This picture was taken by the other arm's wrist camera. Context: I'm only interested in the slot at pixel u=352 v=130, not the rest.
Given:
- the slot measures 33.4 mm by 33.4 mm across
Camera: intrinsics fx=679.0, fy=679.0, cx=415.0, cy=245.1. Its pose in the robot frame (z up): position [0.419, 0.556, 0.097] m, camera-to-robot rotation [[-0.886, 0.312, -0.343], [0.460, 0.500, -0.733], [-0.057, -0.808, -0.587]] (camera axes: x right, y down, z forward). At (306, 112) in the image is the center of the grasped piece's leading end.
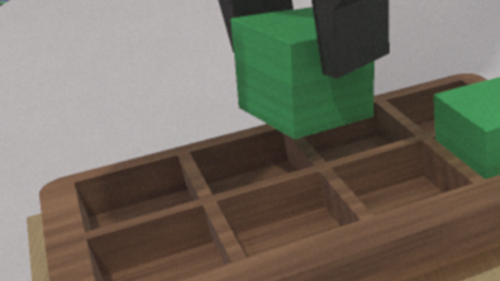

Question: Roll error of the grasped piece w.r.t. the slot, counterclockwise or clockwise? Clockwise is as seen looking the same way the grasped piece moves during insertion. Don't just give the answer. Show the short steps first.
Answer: Across its bottom, its midline runs from (265, 123) to (343, 102)
Matched to the slot, that would run from (259, 118) to (350, 107)
So it's rolled about 16° counterclockwise
Answer: counterclockwise
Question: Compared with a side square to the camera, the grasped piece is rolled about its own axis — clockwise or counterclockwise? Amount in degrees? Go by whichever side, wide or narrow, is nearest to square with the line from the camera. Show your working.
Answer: Across its bottom, its midline runs from (265, 123) to (343, 102)
Square to the camera, that would run from (257, 112) to (353, 112)
So it's rolled about 35° counterclockwise
Answer: counterclockwise, 35°
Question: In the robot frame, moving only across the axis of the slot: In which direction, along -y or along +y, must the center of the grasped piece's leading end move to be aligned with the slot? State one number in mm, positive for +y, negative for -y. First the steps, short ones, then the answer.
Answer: Move right ≈ 15.0 mm, along [-0.95, 0.31, 0.00]
Move farther from the camera ≈ 5.0 mm, along [-0.31, -0.95, 0.00]
y: 15.0 × 0.31 + 5.0 × -0.95 = -0.1 mm
Answer: -0.1
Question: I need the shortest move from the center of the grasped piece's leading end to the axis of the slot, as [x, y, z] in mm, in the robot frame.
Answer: [-15.8, -0.1, 0.0]
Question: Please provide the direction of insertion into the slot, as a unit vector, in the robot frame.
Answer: [0.00, 0.00, -1.00]
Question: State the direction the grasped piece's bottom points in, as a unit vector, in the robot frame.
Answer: [0.13, 0.01, -0.99]
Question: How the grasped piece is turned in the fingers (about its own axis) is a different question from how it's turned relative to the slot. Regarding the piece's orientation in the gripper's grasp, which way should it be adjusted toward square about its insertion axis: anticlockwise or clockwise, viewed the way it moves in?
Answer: Anticlockwise
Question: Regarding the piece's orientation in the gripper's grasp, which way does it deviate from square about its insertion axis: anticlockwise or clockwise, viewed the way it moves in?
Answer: Clockwise
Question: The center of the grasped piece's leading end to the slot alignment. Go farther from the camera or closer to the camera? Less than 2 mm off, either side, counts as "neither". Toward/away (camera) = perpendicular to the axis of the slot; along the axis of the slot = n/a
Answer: farther
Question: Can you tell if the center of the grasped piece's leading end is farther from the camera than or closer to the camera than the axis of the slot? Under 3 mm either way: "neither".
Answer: closer
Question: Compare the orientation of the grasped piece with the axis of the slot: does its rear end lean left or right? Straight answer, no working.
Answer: right
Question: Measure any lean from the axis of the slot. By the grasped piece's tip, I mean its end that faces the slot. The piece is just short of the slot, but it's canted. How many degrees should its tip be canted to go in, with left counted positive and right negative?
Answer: -7°
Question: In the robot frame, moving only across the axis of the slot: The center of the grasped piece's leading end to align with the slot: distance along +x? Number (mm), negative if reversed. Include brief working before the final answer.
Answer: Move right ≈ 15.0 mm, along [-0.95, 0.31, 0.00]
Move farther from the camera ≈ 5.0 mm, along [-0.31, -0.95, 0.00]
x: 15.0 × -0.95 + 5.0 × -0.31 = -15.8 mm
Answer: -15.8
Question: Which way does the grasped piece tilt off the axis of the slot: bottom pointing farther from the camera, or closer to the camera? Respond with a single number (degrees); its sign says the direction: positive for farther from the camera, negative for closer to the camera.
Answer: -3
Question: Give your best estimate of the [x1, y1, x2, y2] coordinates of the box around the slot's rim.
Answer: [292, 102, 416, 162]
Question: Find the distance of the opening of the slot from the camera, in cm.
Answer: 24.4 cm
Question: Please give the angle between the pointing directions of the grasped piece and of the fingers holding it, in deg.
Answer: 8°
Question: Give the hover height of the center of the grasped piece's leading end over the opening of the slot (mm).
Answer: 10.9 mm
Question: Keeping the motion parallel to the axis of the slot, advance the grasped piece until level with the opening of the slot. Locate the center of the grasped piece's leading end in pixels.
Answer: (310, 142)
